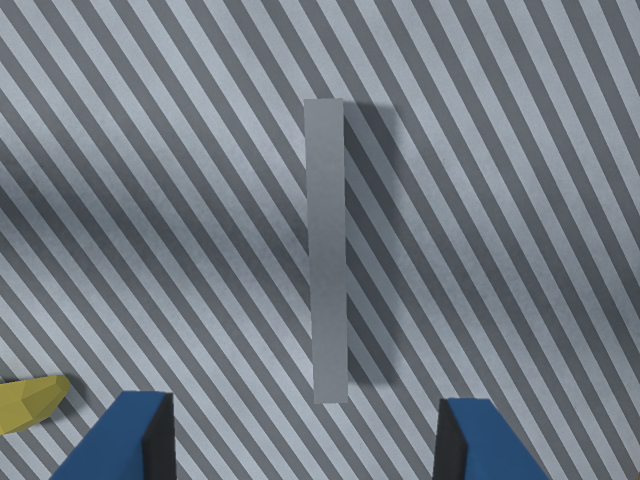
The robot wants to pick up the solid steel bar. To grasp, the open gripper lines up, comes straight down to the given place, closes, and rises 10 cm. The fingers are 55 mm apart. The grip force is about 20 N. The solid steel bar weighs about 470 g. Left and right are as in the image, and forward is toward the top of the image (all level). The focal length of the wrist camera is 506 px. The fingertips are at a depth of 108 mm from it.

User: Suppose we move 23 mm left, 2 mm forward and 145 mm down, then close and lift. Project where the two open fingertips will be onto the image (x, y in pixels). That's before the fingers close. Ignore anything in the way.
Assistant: [208, 252] and [320, 255]

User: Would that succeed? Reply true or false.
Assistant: false
